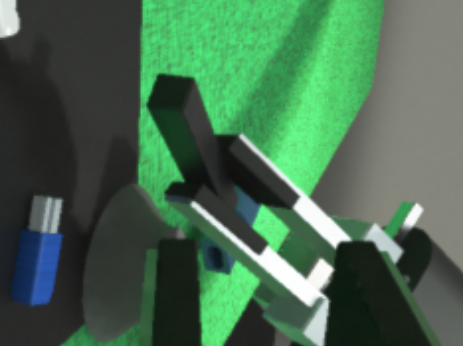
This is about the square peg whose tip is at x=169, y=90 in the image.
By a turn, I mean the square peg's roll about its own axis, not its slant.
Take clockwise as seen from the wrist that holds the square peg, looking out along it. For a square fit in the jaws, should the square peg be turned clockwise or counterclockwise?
Counterclockwise

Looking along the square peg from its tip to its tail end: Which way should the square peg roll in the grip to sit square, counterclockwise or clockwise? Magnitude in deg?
19° clockwise

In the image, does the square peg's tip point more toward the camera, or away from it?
Toward

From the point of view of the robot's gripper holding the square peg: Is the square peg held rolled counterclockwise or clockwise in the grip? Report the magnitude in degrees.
19° clockwise

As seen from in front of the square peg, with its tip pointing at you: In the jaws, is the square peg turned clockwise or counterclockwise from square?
Counterclockwise
